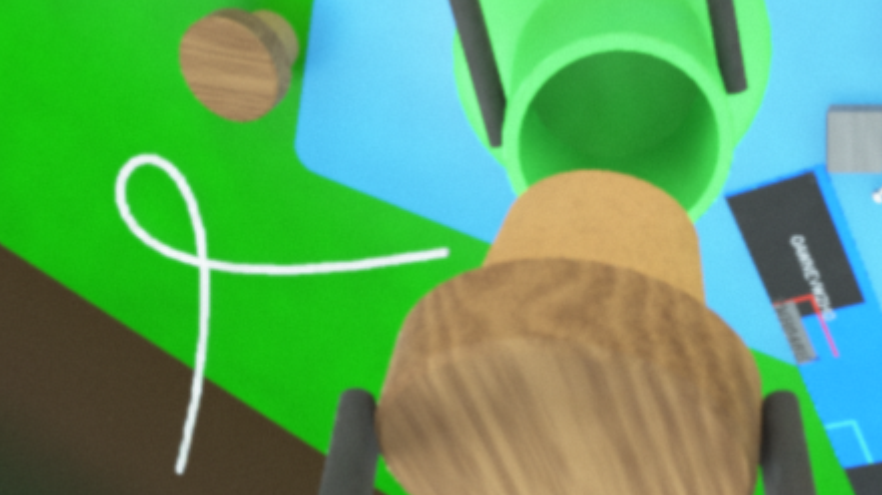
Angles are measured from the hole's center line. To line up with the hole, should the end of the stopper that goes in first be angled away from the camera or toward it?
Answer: away
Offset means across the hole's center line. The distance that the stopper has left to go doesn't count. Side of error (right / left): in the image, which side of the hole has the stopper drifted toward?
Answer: Left
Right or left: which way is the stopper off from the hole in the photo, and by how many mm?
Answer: Left, 3 mm
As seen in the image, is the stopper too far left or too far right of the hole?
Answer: Too far left
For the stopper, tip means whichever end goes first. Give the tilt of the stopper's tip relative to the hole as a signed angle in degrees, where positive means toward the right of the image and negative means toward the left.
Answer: +9°
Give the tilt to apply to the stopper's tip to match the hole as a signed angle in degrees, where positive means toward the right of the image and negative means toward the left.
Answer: -9°
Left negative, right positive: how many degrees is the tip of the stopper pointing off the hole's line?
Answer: 9°
